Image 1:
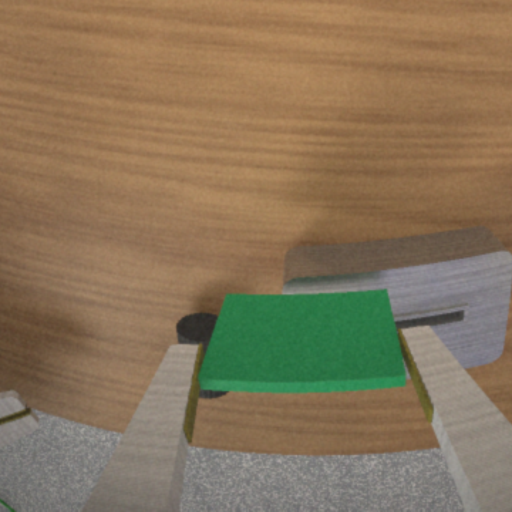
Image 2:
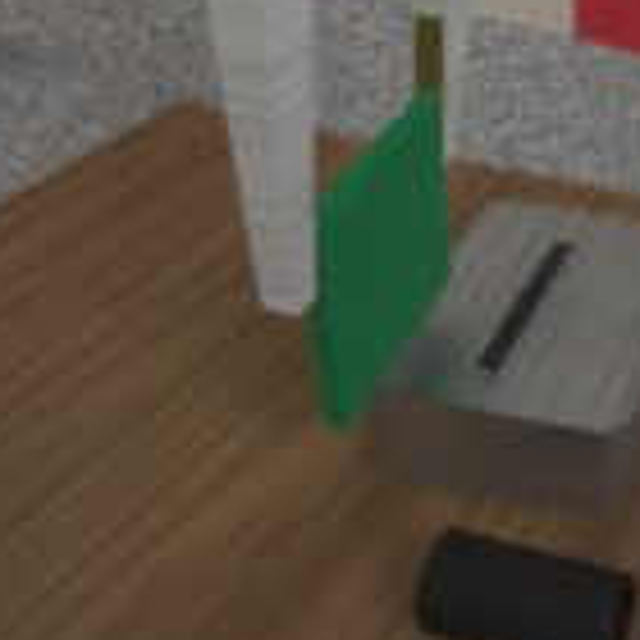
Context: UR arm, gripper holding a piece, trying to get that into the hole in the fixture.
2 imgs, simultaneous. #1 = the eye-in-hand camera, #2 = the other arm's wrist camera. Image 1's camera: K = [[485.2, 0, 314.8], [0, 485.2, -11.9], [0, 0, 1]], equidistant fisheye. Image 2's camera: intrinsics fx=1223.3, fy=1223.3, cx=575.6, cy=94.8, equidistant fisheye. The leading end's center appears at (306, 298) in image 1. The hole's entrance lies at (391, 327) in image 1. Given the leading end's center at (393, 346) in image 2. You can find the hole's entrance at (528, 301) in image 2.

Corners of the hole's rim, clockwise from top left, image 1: (315, 329), (464, 309), (463, 320), (316, 339)
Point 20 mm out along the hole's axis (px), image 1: (402, 363)
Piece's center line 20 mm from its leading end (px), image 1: (304, 336)
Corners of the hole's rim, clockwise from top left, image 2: (554, 240), (575, 244), (497, 372), (472, 367)
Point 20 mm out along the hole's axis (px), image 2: (526, 215)
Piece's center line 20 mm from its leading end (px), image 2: (384, 258)
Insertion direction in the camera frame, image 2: [-0.01, 0.92, 0.39]
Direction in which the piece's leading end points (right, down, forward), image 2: [0.01, 0.90, 0.43]
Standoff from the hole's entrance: 2.8 mm
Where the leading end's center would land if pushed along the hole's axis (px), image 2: (394, 358)
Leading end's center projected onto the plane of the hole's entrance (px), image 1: (306, 294)

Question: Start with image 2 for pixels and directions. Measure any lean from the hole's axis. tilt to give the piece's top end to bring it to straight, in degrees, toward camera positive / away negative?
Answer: -3°

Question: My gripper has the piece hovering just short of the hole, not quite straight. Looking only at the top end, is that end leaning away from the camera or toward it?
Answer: Toward the camera.

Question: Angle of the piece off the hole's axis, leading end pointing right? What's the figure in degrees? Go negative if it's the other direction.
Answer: 1

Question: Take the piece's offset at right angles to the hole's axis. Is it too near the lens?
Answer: Yes

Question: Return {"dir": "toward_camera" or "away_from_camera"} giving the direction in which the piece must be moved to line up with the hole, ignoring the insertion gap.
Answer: {"dir": "away_from_camera"}

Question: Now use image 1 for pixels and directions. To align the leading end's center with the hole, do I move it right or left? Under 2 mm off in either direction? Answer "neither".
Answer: Right

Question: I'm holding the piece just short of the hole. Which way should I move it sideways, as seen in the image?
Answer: Right.
